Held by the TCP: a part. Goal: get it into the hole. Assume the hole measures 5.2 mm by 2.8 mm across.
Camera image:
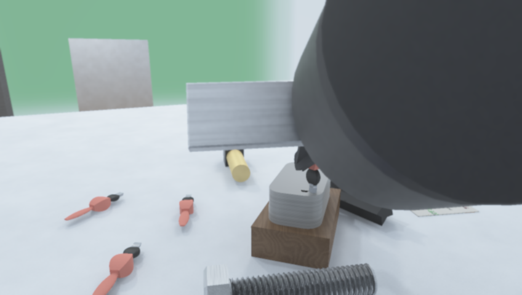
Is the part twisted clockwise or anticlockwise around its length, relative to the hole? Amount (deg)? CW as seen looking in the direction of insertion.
Hard to tell from this view: somewhere between 83.0° clockwise and 26.0° clockwise. A closer look or another angle would help.
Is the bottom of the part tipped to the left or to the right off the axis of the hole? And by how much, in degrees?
Left, 0.5°
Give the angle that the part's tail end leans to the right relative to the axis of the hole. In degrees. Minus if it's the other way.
+0.5
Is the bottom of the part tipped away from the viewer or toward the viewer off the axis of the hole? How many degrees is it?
Toward, 2.7°
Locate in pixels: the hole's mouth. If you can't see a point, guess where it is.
[304, 191]
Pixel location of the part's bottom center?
[312, 191]
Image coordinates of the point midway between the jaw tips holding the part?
[312, 162]
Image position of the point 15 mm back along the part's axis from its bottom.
[313, 168]
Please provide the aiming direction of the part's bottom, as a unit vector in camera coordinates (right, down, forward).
[-0.02, 0.97, 0.22]
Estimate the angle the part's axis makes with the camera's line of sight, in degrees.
69.8°
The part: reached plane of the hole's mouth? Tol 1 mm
Yes
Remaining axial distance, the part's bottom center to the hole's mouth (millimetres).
0 mm
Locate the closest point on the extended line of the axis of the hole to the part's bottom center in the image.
[304, 190]
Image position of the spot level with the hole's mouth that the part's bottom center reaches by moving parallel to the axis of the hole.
[312, 192]
